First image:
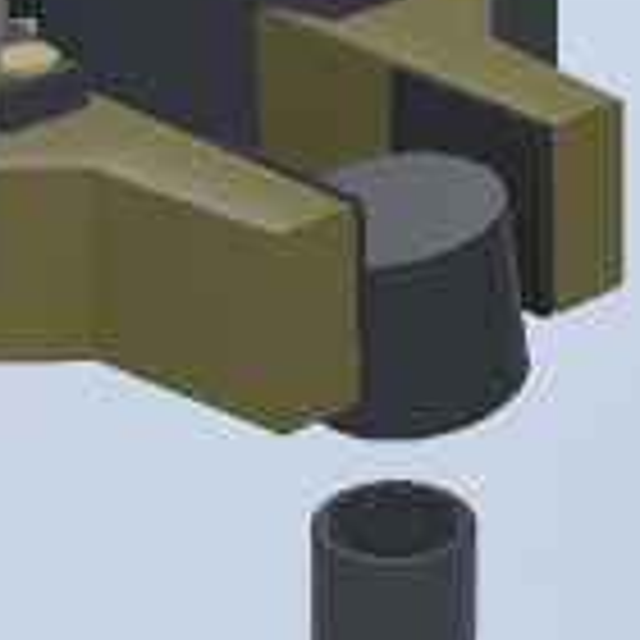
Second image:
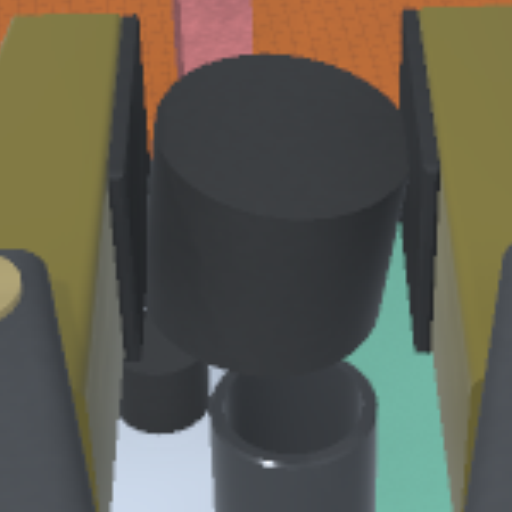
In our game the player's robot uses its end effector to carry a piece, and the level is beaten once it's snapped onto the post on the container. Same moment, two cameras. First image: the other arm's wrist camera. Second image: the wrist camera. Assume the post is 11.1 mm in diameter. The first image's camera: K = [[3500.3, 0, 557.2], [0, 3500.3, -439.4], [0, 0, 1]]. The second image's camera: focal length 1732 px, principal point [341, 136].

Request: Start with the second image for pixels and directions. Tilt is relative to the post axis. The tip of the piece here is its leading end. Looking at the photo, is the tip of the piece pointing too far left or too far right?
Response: It's pointing too far left.
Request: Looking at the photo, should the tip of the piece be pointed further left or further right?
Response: It should be pointed further right.
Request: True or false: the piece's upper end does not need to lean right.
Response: true
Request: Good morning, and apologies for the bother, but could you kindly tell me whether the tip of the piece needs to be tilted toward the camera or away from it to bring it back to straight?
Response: Toward
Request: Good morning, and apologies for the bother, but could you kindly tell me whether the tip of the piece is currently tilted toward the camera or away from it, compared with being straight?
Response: Away
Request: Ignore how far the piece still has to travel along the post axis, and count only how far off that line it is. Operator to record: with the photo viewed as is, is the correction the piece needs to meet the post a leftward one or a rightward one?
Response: Rightward
